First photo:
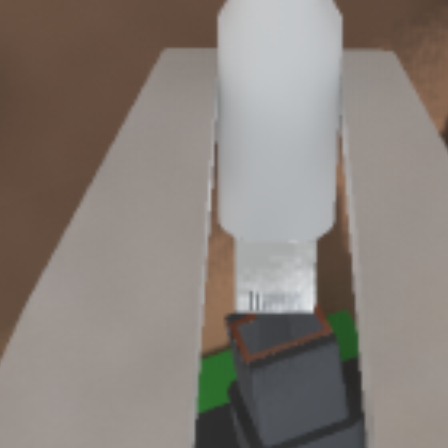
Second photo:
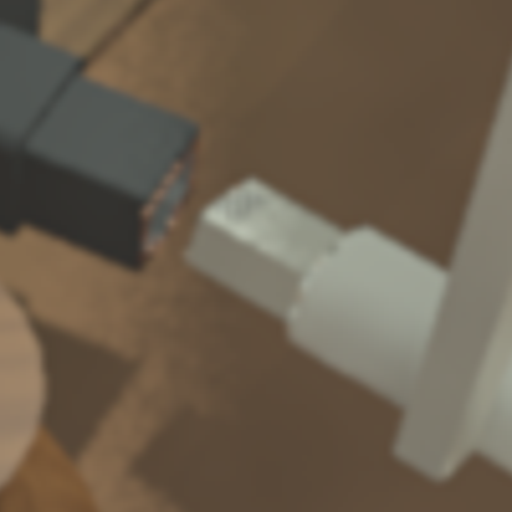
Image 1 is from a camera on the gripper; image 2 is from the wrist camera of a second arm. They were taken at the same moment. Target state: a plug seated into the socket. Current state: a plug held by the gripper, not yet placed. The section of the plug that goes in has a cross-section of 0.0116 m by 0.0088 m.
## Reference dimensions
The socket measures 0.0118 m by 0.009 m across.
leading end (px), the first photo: (274, 298)
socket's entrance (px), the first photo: (279, 327)
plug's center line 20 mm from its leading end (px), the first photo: (276, 189)
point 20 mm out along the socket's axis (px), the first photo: (261, 226)
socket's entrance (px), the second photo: (170, 199)
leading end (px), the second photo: (217, 219)
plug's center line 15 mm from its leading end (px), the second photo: (325, 282)
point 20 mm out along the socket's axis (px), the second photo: (327, 265)
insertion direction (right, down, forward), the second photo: [-0.89, -0.39, 0.25]
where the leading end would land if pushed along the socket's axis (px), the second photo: (170, 199)
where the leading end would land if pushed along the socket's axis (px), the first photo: (280, 328)

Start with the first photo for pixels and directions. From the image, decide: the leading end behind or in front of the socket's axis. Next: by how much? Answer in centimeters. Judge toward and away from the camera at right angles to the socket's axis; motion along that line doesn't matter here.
0.01 cm in front

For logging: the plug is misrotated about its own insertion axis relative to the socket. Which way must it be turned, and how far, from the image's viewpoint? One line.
counterclockwise 18 degrees

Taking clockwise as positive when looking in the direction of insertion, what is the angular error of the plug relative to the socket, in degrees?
18°

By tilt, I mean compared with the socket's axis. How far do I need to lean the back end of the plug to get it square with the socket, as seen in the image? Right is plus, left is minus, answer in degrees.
-9°

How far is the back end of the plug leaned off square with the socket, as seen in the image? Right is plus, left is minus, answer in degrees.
9°

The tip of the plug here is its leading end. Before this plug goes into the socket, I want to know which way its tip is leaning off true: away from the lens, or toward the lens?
Toward the lens

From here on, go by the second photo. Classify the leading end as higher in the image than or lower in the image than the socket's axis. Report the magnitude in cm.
0.00 cm
